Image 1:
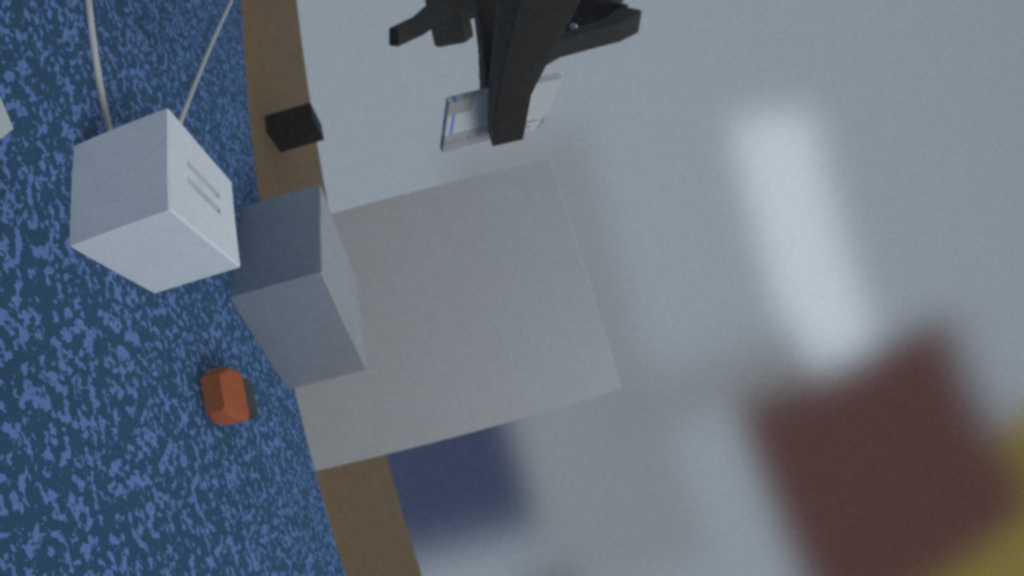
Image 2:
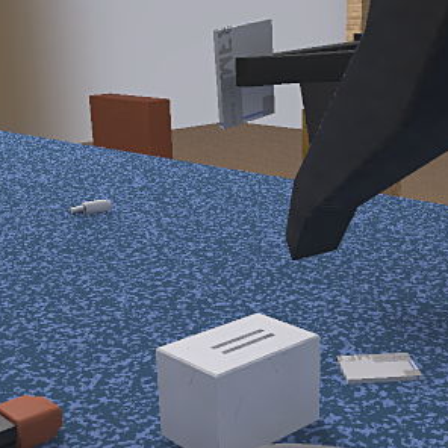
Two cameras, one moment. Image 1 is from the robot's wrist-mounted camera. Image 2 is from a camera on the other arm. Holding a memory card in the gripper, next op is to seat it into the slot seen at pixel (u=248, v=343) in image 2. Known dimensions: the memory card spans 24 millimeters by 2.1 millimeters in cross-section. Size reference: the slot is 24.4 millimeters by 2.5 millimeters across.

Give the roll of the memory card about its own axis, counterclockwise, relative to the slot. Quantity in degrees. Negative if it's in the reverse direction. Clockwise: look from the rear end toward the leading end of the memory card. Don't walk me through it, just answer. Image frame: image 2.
0.0

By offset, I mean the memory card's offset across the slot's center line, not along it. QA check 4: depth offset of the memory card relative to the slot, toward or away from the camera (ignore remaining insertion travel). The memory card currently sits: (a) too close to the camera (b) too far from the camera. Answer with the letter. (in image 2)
b

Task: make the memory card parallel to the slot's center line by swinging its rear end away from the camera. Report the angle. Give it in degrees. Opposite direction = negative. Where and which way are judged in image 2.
9.9

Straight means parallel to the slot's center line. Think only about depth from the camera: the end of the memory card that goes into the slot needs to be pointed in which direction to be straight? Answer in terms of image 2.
Toward the camera
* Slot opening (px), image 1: (203, 180)
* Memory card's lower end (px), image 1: (443, 126)
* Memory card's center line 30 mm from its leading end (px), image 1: (544, 102)
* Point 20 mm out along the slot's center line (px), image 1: (262, 161)
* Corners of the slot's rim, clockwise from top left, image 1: (186, 158), (218, 193), (219, 199), (186, 166)
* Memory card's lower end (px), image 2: (247, 120)
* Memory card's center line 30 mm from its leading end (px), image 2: (243, 30)
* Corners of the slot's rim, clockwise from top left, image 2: (220, 352), (271, 333), (275, 334), (225, 354)
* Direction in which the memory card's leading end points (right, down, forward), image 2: [0.03, 0.86, 0.51]
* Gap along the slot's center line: 74.9 mm
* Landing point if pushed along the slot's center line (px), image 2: (251, 322)
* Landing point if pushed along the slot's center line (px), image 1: (185, 200)

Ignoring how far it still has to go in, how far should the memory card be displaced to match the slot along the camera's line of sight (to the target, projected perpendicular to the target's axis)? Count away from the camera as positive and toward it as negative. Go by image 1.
+19.4 mm

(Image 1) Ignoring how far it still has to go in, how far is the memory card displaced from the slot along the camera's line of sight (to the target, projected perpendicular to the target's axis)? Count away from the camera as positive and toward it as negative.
-19.4 mm
